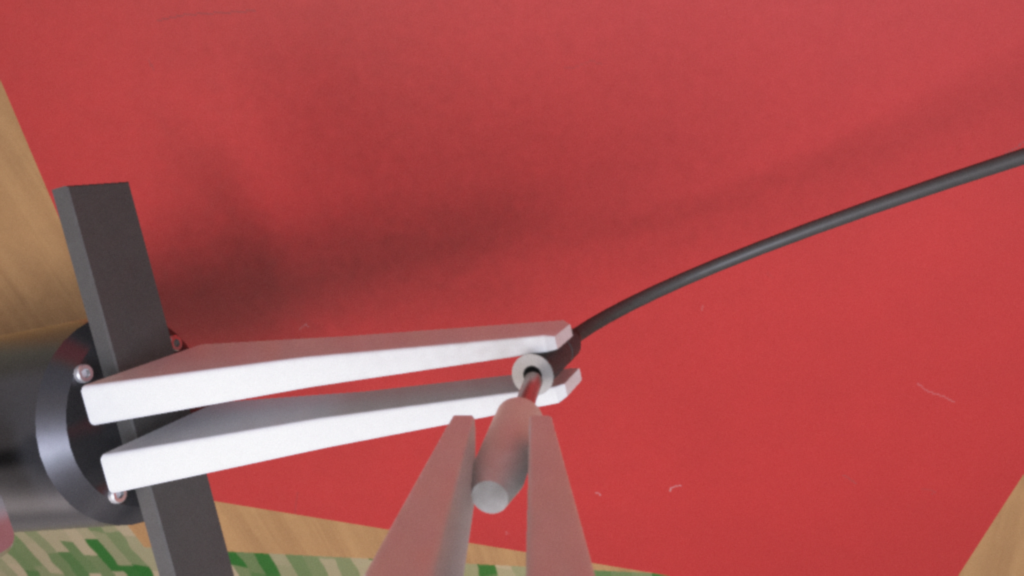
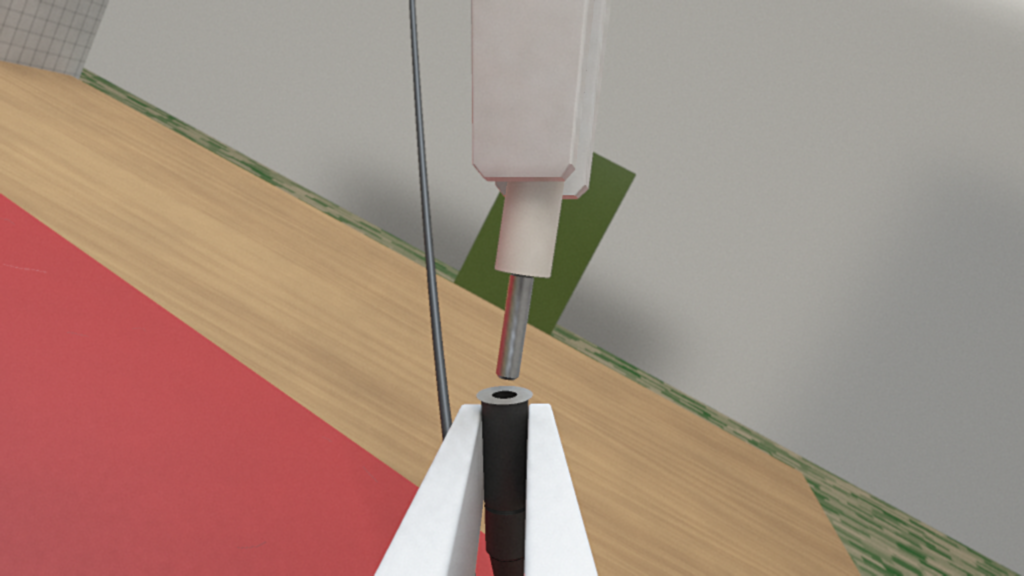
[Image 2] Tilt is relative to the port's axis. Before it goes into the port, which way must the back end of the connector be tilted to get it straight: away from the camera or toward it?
The back end must be tilted 6° toward the camera.

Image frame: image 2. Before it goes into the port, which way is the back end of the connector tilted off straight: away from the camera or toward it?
The back end is tilted 6° away from the camera.

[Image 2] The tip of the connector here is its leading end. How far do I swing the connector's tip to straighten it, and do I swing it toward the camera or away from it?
6°, away from the camera

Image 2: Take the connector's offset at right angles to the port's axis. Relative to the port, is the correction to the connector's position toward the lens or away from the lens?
Toward the lens

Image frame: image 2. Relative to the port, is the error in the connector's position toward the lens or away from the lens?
Away from the lens

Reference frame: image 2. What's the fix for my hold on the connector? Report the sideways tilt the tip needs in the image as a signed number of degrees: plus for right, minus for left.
10°
